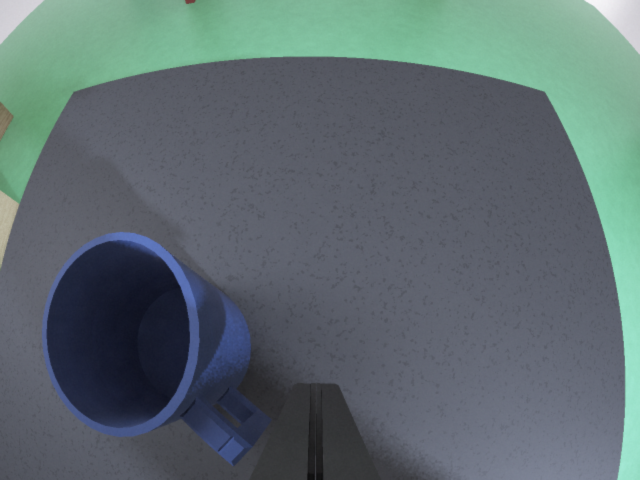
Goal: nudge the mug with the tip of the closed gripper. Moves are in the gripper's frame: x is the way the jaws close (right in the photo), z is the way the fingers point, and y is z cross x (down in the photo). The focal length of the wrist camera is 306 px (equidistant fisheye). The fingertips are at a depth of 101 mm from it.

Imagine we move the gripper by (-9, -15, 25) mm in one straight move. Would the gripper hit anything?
No.

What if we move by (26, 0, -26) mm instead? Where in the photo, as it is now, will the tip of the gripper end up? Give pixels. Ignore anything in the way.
(405, 433)

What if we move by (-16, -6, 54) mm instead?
(285, 311)

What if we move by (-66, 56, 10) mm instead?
(186, 447)
